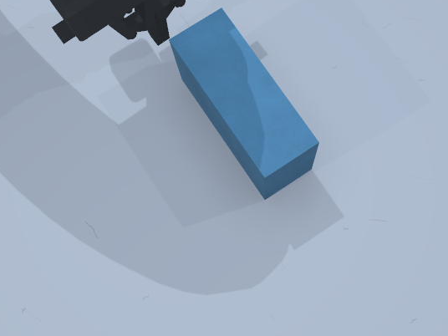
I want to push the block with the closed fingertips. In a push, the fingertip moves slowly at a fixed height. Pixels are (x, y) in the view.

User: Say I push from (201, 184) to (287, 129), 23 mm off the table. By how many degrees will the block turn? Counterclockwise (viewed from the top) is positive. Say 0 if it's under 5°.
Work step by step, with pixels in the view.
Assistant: In the view, it goes mostly right.
The center of mass is at (244, 108). Projected to the push's height, it's at (244, 113).
The push's line passes below the center of mass.
Pushing right, below the center of mass, turns it counterclockwise.
Answer: 53
